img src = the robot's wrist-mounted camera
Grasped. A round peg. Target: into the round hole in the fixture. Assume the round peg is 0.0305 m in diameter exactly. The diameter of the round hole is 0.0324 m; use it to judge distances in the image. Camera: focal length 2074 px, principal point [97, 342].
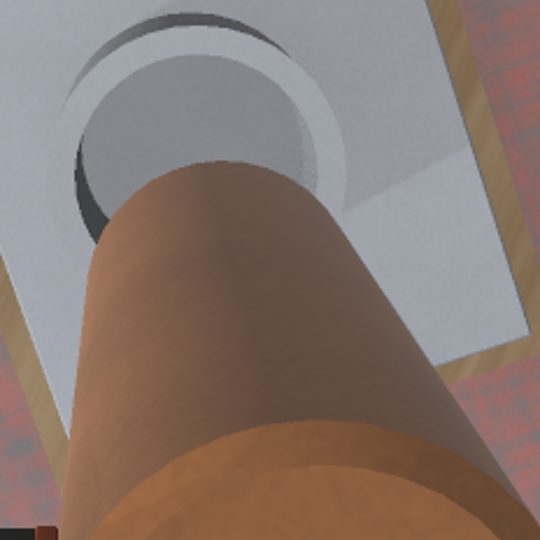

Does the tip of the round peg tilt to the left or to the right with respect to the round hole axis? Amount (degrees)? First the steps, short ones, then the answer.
Tip at [220, 292]
50 mm back along its center line: [245, 392]
If it were straight, that would be at [242, 391]
The difference has a component of 3.0 px to the right
At about 11.15 px/mm, that's 3.0 / 11.15 = 0.3 mm
Its tail end leans asin(0.3 / 50) = 0° that way
=> 0°

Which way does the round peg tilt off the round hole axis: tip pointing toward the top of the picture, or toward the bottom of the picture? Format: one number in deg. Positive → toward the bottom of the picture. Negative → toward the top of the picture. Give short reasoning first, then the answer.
Tip at [220, 292]
50 mm back along its center line: [245, 392]
If it were straight, that would be at [242, 391]
The difference has a component of 0.3 px toward the bottom of the picture
At about 10.85 px/mm, that's 0.3 / 10.85 = 0.0 mm
Its tail end leans asin(0.0 / 50) = 0° that way
=> 0

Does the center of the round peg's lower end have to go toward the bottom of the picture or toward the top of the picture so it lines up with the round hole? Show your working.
Tip at [220, 292], round hole at [196, 176]
Gap along the axis ≈ 42.9 mm
Pushed straight in, it lands at [208, 235]
Its miss has a component of 58.1 px toward the bottom of the picture
Scale that way ≈ 7.45 px/mm
Offset = 58.1 / 7.45 = 7.8 mm
=> Up

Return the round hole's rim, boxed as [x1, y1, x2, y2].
[75, 54, 317, 296]

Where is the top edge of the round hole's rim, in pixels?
[197, 54]

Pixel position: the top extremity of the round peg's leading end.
[222, 176]

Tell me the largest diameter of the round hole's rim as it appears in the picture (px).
244

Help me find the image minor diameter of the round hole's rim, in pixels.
240

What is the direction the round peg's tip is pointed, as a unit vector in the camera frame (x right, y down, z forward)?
[0.01, -0.20, 0.98]
